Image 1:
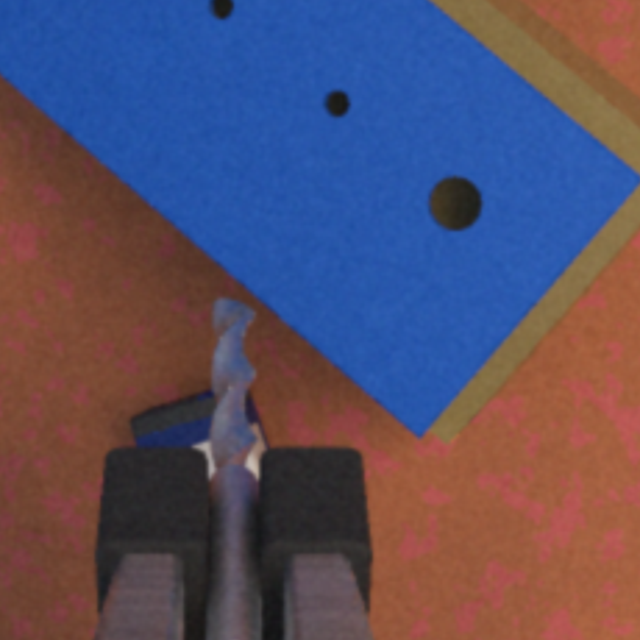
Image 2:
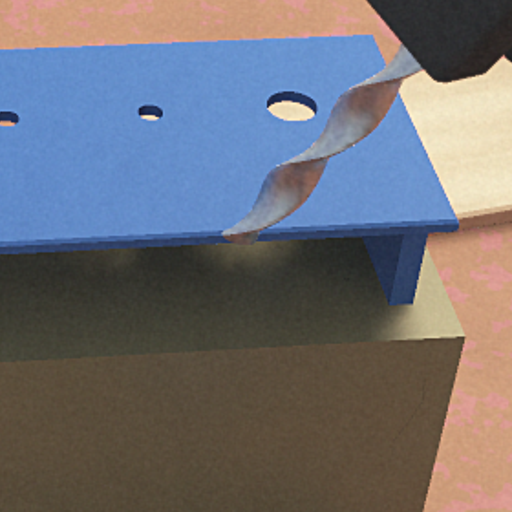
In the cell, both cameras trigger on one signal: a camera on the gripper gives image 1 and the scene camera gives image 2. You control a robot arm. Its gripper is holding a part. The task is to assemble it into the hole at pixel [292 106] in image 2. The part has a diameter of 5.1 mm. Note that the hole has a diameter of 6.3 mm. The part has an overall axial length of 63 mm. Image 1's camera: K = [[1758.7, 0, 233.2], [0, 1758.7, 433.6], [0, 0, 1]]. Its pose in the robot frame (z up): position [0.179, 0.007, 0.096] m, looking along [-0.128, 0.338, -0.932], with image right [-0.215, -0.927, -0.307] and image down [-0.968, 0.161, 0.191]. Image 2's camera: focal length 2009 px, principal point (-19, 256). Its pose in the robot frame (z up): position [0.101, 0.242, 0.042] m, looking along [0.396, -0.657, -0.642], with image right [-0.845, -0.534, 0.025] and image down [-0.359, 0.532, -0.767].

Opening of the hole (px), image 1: (454, 203)
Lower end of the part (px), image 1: (233, 308)
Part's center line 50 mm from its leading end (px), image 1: (233, 576)
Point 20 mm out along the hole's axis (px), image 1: (418, 217)
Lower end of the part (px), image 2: (239, 237)
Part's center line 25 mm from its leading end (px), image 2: (376, 92)
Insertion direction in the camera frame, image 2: [-0.03, 0.77, 0.64]
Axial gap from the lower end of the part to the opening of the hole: 1.2 mm
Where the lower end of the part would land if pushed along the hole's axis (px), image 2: (238, 245)
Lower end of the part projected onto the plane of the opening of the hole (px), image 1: (236, 307)
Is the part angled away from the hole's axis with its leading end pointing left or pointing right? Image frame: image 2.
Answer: Left
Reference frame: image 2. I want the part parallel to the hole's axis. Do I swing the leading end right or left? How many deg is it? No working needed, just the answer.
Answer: Right, 29°
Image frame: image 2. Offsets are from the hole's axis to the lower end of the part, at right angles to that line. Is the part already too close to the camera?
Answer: Yes
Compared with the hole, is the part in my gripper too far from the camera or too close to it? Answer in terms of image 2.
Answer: It's too close to the camera.
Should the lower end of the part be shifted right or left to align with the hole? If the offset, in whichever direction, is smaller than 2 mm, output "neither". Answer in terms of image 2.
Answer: Right
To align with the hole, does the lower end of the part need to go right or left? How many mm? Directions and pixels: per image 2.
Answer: Right, 3.9 mm
